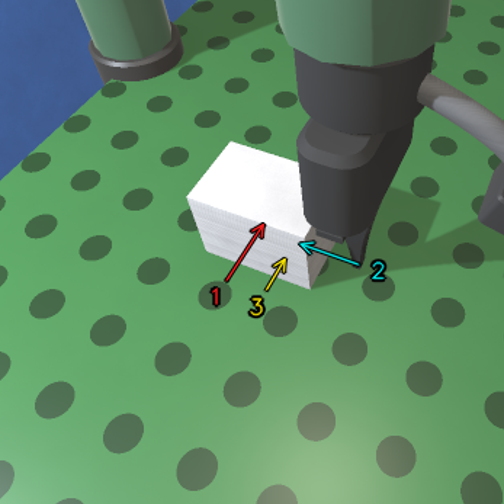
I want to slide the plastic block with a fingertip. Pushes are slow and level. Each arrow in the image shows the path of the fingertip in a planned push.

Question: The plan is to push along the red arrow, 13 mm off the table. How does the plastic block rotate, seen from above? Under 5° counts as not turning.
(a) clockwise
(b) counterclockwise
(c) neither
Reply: a
